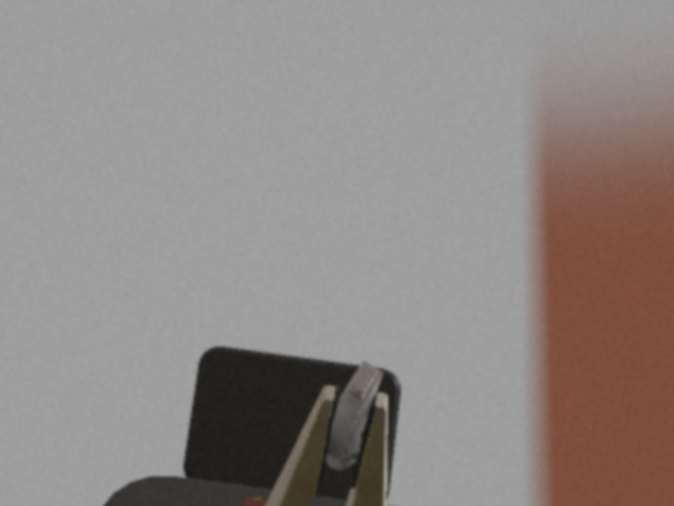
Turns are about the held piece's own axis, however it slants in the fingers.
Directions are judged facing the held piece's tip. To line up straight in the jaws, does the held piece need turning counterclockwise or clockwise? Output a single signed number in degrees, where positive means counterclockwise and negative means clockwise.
24
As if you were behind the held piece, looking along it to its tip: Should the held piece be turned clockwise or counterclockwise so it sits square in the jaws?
clockwise
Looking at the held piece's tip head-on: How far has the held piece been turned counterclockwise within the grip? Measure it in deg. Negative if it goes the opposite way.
-24
